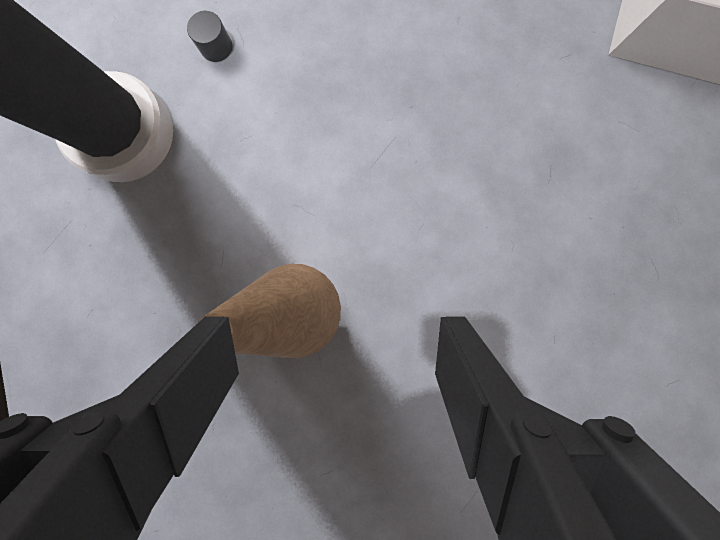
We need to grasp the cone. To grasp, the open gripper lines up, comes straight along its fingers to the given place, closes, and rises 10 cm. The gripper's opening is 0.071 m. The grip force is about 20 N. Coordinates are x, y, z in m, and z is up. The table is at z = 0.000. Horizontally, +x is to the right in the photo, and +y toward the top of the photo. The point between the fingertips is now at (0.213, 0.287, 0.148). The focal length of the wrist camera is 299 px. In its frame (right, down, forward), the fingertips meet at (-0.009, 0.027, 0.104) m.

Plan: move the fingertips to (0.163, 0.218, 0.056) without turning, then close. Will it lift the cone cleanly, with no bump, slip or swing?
No

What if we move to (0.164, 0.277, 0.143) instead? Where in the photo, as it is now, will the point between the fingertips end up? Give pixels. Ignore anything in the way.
(201, 371)

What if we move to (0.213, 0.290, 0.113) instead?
(342, 326)

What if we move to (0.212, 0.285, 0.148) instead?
(330, 352)

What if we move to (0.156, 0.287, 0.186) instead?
(66, 375)

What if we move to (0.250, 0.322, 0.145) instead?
(436, 247)

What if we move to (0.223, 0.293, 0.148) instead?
(362, 329)

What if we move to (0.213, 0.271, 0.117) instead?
(341, 371)
